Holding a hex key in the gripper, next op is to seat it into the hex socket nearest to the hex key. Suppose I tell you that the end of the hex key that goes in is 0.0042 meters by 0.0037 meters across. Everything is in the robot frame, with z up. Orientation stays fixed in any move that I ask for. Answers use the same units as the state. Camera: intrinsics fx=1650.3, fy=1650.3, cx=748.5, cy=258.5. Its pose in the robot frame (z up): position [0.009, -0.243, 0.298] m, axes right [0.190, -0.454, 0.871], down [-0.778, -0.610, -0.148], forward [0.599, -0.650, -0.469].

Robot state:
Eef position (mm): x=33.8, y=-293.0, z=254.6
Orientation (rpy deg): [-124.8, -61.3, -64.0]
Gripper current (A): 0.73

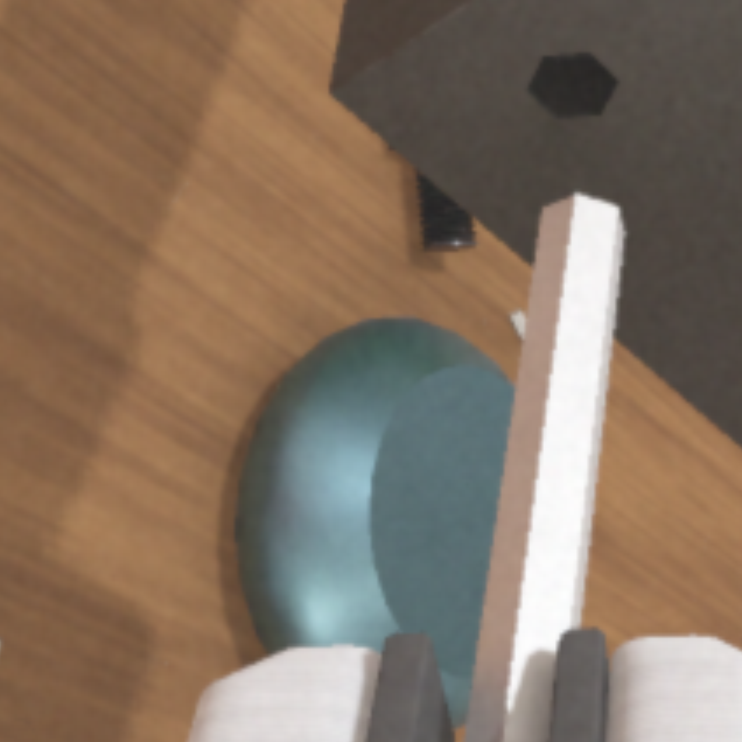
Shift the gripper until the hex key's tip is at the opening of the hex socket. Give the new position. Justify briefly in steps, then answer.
Now at x=33.8, y=-293.0, z=254.6
Move by x=8.5, y=1.1, z=-2.7
x: 33.8 + 8.5 = 42.3
y: -293.0 + 1.1 = -291.9
z: 254.6 - 2.7 = 251.9
Final answer: x=42.3, y=-291.9, z=251.9

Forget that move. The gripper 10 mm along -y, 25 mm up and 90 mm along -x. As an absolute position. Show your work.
Now at x=33.8, y=-293.0, z=254.6
Move by x=-90.0, y=-10.0, z=25.0
x: 33.8 - 90.0 = -56.2
y: -293.0 - 10.0 = -303.0
z: 254.6 + 25.0 = 279.6
Final answer: x=-56.2, y=-303.0, z=279.6
